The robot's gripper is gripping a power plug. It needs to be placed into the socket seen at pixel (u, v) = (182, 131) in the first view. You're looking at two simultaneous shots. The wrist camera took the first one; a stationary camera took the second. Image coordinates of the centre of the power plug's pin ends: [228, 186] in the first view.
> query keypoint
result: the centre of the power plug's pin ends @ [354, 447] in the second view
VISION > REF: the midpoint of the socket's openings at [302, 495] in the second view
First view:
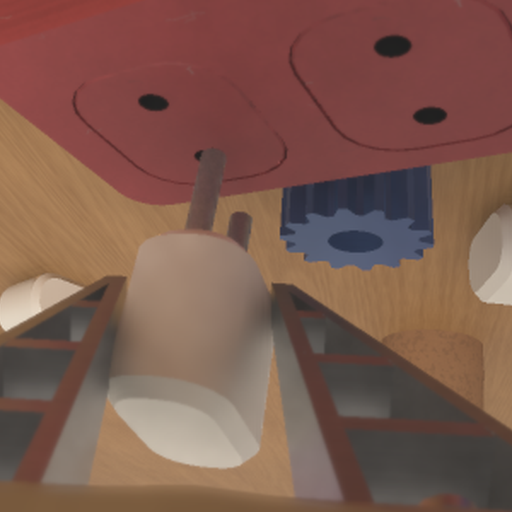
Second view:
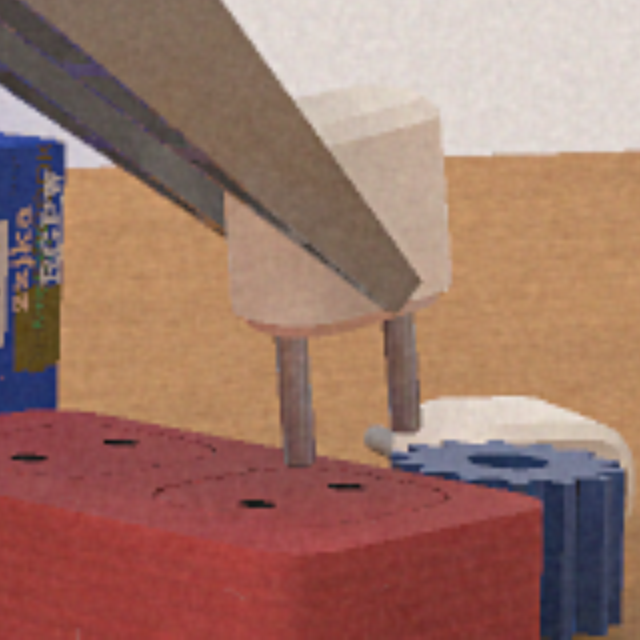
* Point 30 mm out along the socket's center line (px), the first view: [160, 294]
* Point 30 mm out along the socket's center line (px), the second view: [309, 263]
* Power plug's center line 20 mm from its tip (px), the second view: [343, 300]
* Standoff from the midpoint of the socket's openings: 4.3 mm
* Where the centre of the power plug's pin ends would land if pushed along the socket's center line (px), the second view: [353, 480]
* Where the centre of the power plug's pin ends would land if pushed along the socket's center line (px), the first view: [230, 166]
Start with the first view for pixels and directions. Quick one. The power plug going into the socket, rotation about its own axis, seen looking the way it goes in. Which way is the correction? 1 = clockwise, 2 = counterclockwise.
2
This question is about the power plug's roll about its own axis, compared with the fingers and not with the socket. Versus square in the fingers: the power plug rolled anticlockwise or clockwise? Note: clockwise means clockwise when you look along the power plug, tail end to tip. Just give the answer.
Anticlockwise
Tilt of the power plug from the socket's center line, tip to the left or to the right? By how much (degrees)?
5° right
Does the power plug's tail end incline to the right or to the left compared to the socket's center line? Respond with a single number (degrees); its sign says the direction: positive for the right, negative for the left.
-5
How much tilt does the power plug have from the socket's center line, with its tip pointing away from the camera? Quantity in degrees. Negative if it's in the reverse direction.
8
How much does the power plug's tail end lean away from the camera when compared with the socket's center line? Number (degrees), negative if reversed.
-8
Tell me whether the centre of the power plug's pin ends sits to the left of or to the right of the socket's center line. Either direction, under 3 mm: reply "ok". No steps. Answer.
Right
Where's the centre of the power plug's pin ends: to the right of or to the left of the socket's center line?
Right
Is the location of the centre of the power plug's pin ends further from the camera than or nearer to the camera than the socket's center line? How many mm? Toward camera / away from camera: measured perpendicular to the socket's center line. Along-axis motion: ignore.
10.6 mm further
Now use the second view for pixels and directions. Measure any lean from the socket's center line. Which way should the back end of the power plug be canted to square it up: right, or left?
It should be canted right.
